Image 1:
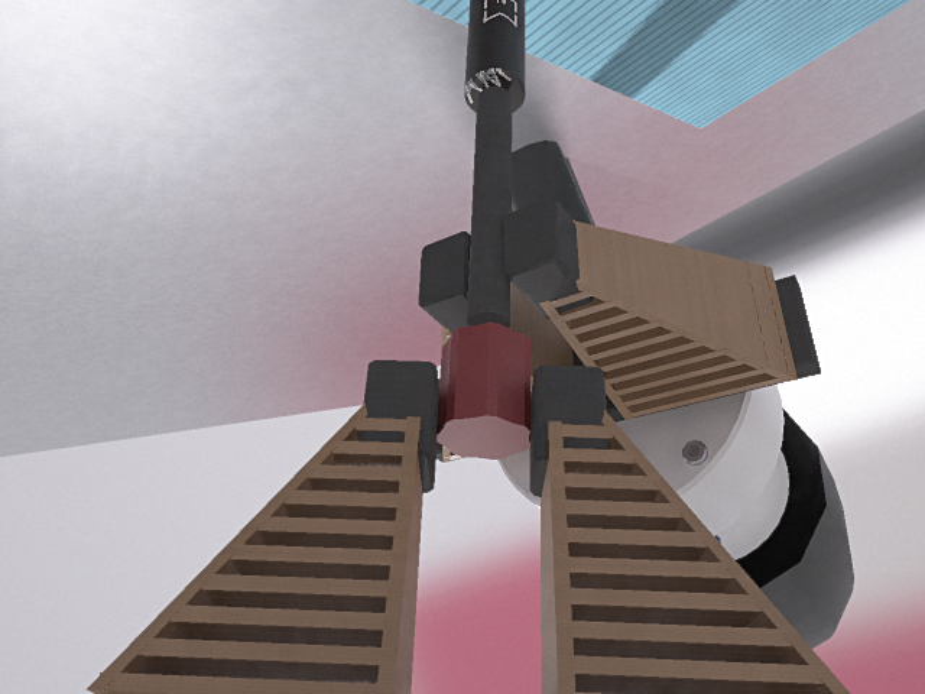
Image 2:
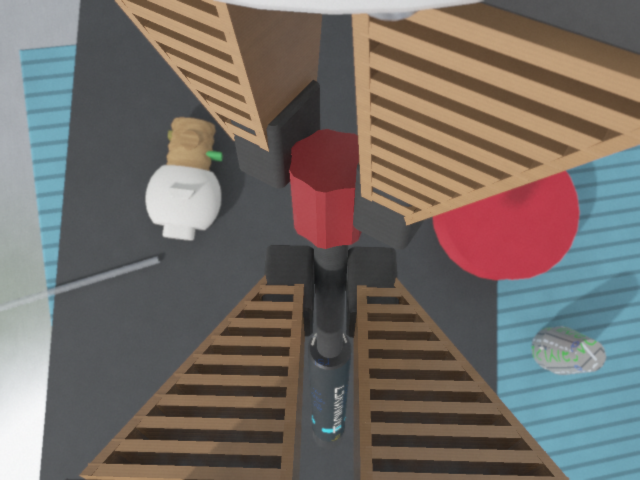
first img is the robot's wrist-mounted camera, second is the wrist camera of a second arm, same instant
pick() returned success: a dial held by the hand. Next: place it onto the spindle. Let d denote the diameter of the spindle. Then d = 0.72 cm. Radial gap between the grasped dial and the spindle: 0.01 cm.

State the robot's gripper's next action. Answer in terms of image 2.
It's lined up and straight, so push it straight on.
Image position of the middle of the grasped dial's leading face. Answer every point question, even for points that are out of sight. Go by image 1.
(487, 347)
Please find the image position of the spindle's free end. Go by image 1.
(488, 332)
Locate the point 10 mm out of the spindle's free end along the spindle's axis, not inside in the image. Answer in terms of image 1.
(486, 384)
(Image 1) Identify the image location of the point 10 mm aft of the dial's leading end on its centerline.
(485, 401)
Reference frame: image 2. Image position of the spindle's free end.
(331, 227)
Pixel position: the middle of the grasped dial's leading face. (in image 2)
(331, 218)
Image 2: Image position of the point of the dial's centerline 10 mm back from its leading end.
(331, 184)
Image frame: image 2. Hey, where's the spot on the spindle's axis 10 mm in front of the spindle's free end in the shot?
(331, 195)
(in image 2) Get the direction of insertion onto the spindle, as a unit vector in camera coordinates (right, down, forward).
[0.01, 0.57, 0.82]
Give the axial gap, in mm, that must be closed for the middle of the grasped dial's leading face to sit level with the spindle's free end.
3.0 mm
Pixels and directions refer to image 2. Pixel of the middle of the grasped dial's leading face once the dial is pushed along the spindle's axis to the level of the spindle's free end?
(331, 227)
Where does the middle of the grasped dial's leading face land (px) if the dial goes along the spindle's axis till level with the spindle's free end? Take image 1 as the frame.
(487, 332)
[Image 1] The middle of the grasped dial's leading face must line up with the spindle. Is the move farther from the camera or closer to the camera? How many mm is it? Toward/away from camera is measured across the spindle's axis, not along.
0.1 mm closer
